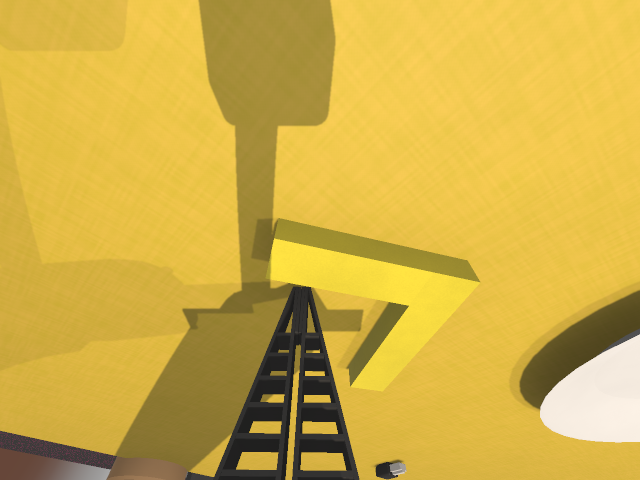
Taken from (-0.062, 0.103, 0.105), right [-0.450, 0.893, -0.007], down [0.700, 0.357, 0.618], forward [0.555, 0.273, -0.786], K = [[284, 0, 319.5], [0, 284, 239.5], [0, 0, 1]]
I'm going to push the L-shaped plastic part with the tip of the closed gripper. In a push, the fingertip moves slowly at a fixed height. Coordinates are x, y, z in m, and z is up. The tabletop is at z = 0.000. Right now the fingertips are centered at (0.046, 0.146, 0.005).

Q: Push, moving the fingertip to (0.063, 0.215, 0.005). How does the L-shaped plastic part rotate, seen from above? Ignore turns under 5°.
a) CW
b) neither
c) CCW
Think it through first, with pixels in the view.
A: The push goes from (302, 293) to (390, 343).
In the view, it goes mostly right.
The center of mass is at (382, 310). Projected to the push's height, it's at (381, 306).
The push's line passes below the center of mass.
Pushing right, below the center of mass, turns it counterclockwise.
Answer: c

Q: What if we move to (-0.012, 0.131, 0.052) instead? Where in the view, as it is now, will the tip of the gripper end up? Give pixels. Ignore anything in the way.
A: (328, 282)

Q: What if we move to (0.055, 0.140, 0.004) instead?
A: (285, 299)

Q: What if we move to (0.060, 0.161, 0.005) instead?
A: (315, 315)

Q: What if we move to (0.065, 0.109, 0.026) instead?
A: (211, 328)

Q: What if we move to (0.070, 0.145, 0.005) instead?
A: (283, 317)

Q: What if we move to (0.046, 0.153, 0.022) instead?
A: (312, 324)

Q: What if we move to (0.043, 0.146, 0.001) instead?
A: (304, 284)

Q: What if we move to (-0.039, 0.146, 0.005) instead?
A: (399, 154)
